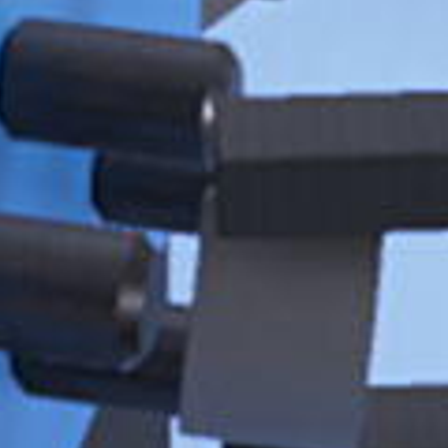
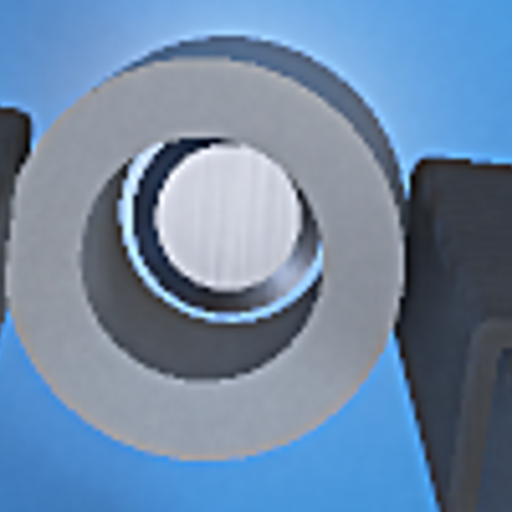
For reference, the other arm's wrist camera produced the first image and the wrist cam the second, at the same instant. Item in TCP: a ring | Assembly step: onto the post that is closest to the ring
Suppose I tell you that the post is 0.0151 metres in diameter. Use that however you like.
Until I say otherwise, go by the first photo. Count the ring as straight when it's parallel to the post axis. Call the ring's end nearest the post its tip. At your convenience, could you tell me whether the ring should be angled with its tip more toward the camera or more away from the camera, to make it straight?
Away

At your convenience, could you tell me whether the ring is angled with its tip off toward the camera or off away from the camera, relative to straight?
Toward

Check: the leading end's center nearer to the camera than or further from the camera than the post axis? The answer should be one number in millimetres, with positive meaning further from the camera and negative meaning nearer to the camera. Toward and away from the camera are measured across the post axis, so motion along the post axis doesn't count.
-0.2
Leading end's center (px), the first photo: [192, 311]
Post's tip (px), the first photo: [152, 303]
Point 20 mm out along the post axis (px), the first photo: [335, 330]
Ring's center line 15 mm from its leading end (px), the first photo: [331, 328]
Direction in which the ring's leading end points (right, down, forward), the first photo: [-0.99, -0.12, -0.01]
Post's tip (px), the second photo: [228, 216]
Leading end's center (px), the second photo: [228, 213]
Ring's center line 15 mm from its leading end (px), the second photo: [207, 248]
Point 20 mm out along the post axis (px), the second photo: [228, 222]
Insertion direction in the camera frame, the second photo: [-0.01, 0.13, 0.99]
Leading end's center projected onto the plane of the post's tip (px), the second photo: [228, 212]
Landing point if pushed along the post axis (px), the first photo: [151, 306]

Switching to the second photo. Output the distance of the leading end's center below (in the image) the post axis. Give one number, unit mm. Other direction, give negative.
-0.3
